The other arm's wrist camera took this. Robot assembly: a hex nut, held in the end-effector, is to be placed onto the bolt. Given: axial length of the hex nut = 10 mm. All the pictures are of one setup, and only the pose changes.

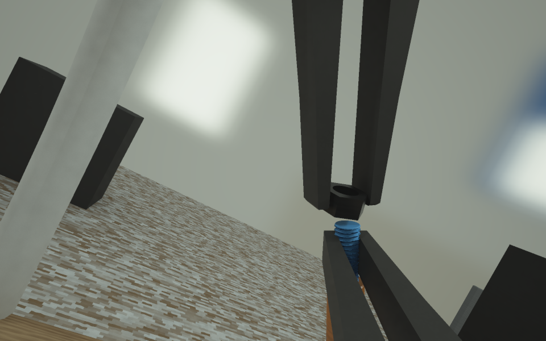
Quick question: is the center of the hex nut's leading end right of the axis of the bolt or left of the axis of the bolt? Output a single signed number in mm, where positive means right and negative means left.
-3.4

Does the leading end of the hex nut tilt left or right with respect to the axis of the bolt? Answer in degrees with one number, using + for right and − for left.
-12.0
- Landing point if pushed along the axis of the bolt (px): (340, 219)
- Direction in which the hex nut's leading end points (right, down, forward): [-0.17, 0.94, 0.30]

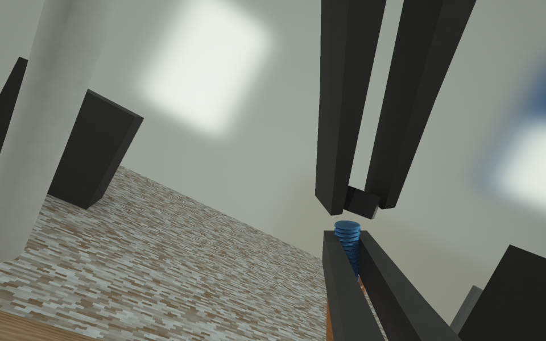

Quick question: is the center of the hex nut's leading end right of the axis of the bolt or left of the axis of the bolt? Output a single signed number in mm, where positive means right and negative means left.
1.7

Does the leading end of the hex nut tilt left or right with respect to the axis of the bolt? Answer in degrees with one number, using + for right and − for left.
-18.5
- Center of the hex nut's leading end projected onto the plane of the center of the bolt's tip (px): (351, 225)
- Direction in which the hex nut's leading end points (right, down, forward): [-0.35, 0.94, 0.03]

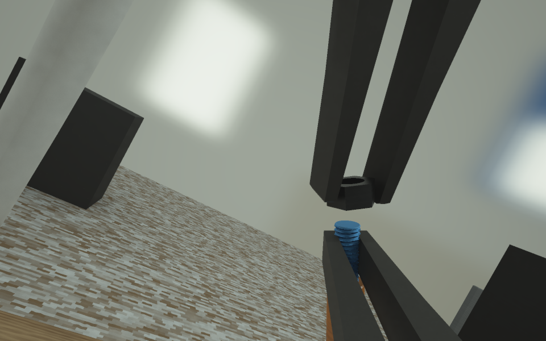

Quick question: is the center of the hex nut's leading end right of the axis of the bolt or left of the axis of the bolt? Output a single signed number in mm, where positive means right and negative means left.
1.5

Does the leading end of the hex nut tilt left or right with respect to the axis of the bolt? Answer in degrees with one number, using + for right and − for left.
5.1
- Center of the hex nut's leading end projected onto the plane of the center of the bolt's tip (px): (350, 226)
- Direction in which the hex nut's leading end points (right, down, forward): [0.11, 0.98, 0.17]

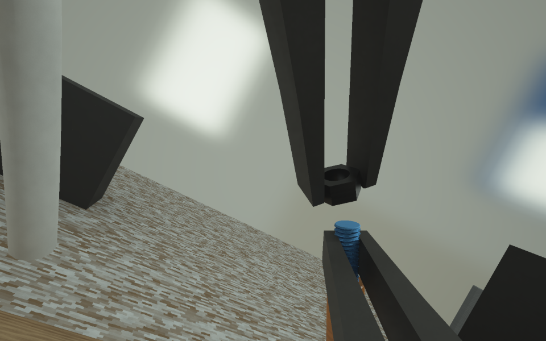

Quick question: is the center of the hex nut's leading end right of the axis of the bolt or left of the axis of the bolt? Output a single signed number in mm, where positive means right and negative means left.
-4.5

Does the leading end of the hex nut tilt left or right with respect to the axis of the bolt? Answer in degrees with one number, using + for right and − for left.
6.8
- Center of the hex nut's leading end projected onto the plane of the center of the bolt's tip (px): (337, 220)
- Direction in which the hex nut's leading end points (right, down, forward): [0.20, 0.89, 0.41]

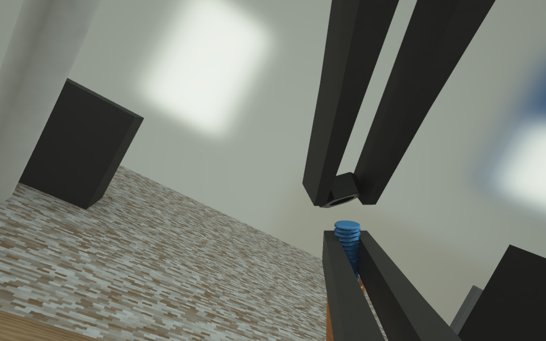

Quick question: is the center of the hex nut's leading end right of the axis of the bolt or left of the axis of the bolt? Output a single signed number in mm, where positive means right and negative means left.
-2.7

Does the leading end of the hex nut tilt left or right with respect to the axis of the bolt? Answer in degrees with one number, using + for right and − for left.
21.9
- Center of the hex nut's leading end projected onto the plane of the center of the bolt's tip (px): (341, 221)
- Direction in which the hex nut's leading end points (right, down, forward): [0.28, 0.91, -0.30]

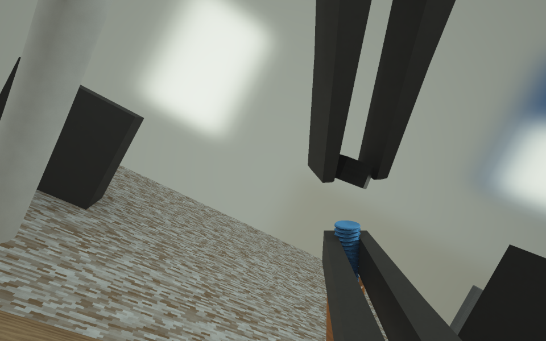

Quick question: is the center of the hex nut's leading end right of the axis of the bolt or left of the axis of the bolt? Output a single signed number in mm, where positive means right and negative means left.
-2.1

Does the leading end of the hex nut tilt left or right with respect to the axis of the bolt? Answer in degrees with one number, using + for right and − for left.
-19.7
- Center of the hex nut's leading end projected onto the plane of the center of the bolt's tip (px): (342, 223)
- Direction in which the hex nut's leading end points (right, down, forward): [-0.36, 0.93, 0.07]

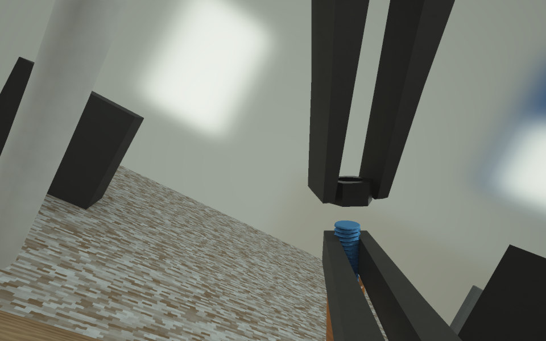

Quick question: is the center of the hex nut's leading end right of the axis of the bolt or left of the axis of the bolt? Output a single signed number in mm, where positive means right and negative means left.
0.0

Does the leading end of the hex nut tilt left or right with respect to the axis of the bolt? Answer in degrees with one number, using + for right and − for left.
0.0
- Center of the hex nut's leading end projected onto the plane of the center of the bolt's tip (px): (347, 224)
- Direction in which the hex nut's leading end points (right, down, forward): [0.01, 0.99, 0.14]

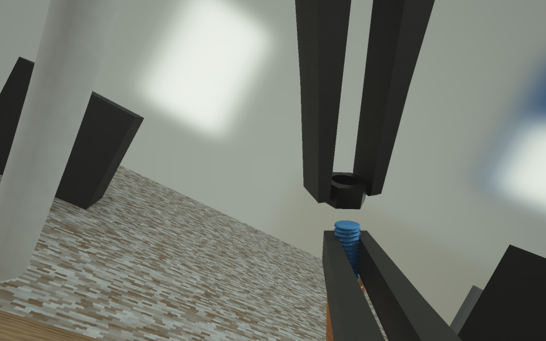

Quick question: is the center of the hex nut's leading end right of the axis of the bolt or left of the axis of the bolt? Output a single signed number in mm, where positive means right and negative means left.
-2.8

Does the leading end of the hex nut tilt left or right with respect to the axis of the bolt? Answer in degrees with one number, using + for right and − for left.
-6.5
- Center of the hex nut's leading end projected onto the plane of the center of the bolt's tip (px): (341, 220)
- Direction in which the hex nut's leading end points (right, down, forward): [-0.05, 0.93, 0.36]
